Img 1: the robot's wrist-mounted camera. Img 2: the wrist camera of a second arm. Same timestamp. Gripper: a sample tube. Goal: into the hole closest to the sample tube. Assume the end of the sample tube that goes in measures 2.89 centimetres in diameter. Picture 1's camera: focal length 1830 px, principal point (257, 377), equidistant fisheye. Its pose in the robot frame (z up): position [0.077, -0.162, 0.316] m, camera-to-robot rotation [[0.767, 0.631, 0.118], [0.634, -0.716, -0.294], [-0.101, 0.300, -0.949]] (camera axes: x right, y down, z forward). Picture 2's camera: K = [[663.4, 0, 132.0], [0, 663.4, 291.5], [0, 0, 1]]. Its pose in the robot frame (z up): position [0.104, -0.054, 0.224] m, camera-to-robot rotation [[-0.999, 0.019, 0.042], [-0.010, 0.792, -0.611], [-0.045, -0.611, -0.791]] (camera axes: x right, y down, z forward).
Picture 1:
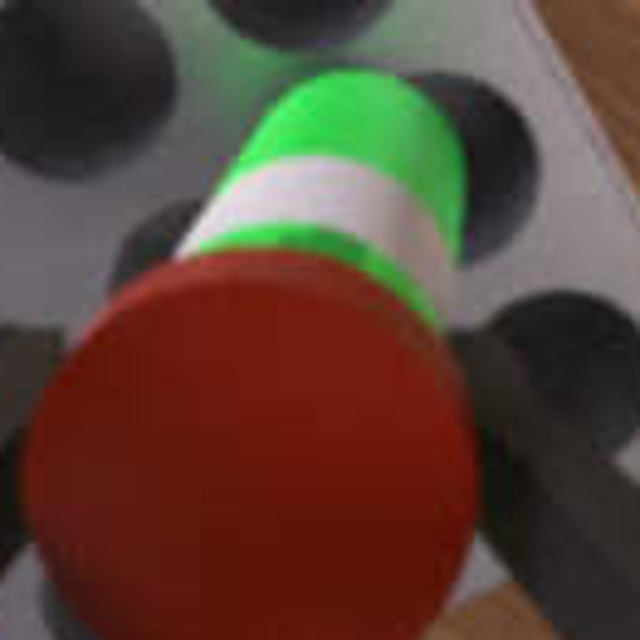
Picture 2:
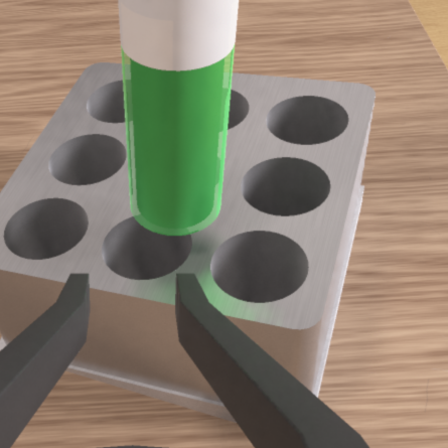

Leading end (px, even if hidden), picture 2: (175, 205)
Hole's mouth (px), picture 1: (436, 173)
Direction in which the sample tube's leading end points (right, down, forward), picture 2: [0.04, 0.63, 0.77]
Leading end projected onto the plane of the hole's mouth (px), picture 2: (178, 232)
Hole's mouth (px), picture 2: (146, 245)
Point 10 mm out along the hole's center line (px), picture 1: (439, 193)
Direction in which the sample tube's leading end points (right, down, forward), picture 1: [0.12, -0.32, 0.94]
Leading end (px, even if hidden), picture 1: (356, 175)
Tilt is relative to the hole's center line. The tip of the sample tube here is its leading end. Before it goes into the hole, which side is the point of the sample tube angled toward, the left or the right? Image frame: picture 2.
It's angled toward the left.
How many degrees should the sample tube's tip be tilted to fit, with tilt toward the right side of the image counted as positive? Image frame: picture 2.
5.6°
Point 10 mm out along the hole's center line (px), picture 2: (142, 223)
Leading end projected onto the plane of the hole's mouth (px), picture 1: (356, 151)
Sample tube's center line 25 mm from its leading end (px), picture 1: (342, 217)
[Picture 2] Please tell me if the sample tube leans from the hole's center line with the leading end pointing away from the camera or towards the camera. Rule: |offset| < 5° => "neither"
neither
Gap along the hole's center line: 12.2 mm
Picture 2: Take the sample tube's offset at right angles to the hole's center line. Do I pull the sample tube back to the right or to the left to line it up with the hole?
left
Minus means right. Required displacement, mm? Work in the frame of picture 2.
11.2 mm
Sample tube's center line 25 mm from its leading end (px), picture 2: (176, 142)
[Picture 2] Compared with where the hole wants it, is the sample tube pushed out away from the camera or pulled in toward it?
Pushed out
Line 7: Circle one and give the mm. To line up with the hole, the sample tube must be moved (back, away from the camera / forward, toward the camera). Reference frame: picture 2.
Forward, toward the camera, 3.9 mm
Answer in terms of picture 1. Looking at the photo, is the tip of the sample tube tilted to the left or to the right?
To the right.
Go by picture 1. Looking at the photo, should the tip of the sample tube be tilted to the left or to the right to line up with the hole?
To the left.
